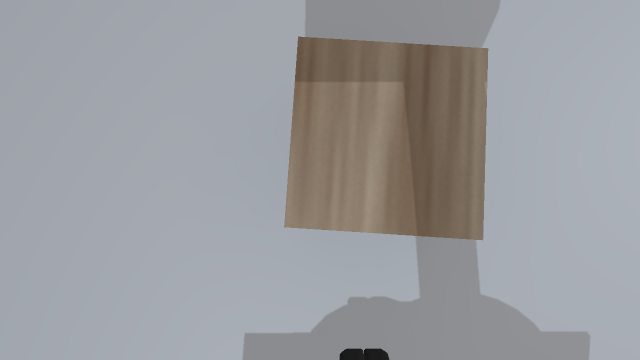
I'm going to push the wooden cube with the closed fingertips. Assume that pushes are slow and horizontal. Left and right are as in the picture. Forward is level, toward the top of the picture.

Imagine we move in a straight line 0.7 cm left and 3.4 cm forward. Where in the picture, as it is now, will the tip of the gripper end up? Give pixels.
(335, 208)

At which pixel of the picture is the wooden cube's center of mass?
(376, 152)

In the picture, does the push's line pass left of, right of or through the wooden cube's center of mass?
Left of it

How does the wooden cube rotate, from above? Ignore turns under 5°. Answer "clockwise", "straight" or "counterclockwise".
clockwise

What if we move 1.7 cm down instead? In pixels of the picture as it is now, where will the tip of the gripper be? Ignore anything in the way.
(357, 334)

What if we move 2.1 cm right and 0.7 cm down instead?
(442, 345)

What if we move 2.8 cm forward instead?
(363, 235)
